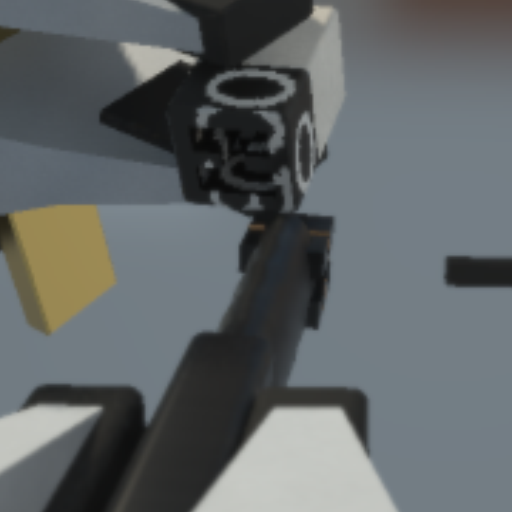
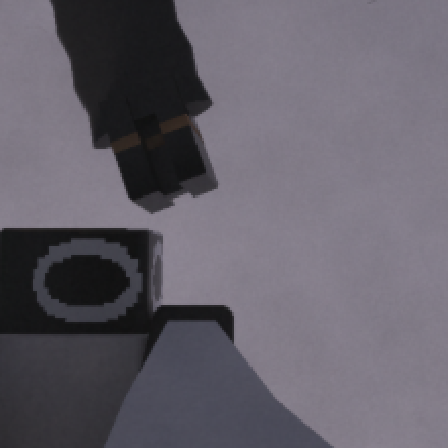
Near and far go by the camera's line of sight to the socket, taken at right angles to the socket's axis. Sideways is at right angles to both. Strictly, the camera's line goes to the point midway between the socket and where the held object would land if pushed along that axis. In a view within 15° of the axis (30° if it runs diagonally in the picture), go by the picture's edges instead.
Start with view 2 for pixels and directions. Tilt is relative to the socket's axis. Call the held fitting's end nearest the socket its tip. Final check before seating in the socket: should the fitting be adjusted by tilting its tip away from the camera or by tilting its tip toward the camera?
It should be adjusted by tilting its tip 12° away from the camera.
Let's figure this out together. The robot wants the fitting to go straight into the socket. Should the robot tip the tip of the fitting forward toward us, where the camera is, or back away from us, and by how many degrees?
Back away from us, 12 degrees.
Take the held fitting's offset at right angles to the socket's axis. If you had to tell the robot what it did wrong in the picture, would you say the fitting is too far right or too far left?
I'd say it's too far right.
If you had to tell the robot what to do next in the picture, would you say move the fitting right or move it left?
I'd say move it left.
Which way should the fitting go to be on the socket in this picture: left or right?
left
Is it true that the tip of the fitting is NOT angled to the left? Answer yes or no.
yes
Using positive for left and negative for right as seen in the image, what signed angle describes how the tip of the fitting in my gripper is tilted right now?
-18°
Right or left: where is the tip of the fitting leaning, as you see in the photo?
right
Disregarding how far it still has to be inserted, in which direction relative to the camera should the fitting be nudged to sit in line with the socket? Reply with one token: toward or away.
toward
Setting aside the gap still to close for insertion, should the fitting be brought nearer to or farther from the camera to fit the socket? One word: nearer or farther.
nearer
